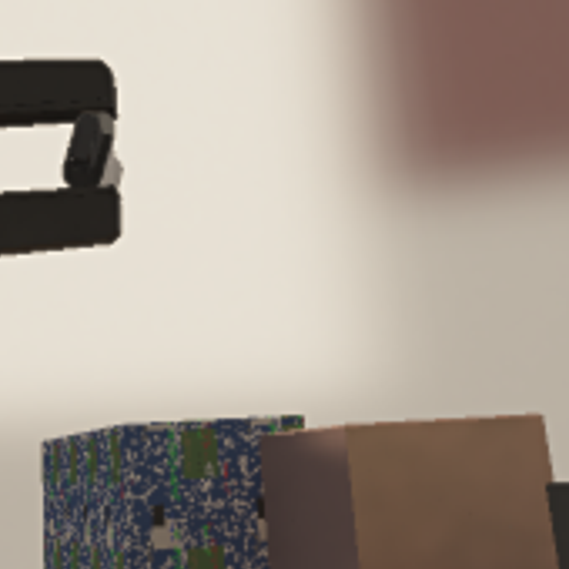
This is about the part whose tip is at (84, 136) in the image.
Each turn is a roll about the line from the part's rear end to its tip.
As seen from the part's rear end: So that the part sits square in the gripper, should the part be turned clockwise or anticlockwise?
Clockwise
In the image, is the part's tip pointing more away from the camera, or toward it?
Toward
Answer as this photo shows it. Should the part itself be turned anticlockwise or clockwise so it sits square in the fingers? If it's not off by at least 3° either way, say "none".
Anticlockwise
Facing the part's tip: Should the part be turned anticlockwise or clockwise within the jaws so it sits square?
Anticlockwise
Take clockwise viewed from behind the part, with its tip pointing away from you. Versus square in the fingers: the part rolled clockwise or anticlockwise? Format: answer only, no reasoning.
Anticlockwise
